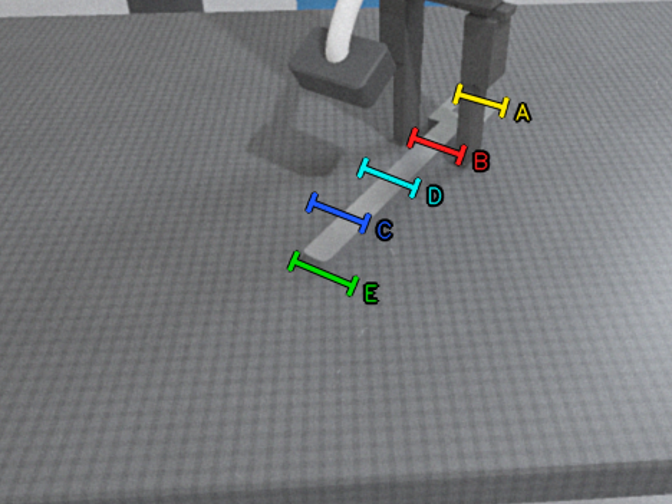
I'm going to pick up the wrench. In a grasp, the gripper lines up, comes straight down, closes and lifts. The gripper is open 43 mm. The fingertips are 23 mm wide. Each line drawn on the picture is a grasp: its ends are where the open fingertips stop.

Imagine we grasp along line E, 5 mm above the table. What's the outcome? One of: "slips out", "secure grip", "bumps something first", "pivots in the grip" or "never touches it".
pivots in the grip
